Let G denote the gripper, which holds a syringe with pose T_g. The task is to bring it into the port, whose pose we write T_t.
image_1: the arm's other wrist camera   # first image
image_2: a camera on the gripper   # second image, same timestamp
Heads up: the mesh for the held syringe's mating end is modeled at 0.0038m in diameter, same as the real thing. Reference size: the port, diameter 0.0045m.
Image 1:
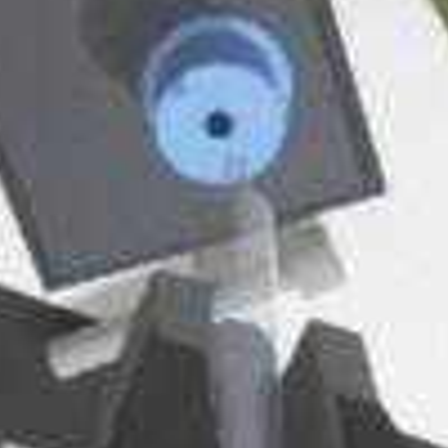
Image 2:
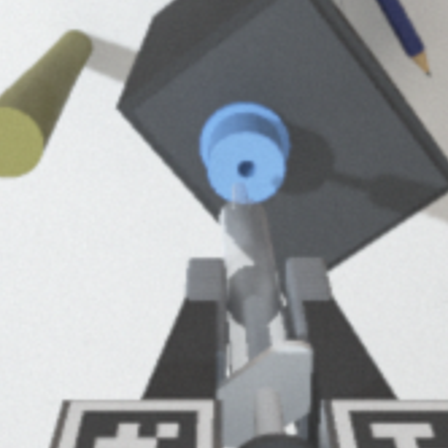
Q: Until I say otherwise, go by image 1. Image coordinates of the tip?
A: (234, 161)
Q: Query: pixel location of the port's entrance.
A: (219, 125)
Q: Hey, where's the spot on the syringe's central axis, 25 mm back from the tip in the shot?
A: (234, 255)
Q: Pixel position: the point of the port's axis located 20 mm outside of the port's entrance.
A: (223, 184)
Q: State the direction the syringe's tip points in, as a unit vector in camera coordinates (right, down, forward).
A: [0.04, -0.38, 0.92]
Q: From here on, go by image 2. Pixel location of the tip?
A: (239, 188)
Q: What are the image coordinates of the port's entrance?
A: (246, 169)
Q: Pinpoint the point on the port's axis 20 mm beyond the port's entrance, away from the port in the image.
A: (249, 206)
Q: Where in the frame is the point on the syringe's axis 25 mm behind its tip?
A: (245, 236)
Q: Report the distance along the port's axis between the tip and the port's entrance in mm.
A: 11.1 mm
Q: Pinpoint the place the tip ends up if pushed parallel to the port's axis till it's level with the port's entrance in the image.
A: (238, 168)
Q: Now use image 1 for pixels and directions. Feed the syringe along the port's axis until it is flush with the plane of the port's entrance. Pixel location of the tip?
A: (231, 129)
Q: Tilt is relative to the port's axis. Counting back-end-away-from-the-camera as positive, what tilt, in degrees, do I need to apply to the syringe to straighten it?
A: -2 degrees
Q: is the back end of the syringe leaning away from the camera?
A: yes
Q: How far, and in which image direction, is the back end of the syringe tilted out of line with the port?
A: 3° to the left
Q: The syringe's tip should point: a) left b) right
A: a
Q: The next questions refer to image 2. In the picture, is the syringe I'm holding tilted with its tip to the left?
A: Yes
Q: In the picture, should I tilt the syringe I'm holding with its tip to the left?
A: No
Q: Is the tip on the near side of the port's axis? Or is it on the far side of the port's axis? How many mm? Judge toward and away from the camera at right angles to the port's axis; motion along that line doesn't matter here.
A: 0.2 mm to the near side
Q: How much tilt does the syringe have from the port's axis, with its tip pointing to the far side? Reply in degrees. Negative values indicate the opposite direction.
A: 3
